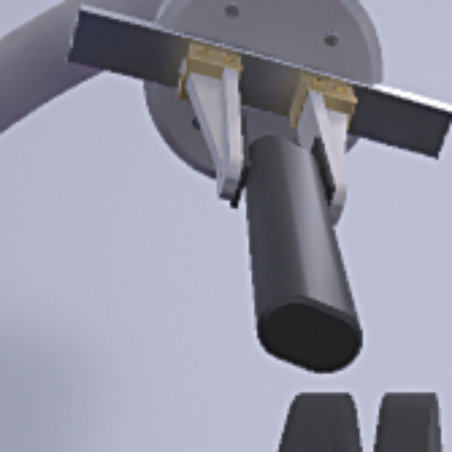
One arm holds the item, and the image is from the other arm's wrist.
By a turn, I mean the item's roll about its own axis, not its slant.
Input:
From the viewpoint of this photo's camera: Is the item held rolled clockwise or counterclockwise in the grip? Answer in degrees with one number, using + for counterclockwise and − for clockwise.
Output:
-10.6
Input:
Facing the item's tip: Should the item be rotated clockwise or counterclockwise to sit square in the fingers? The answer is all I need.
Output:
Counterclockwise
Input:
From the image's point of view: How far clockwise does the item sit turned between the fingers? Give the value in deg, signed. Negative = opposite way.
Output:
+10.6
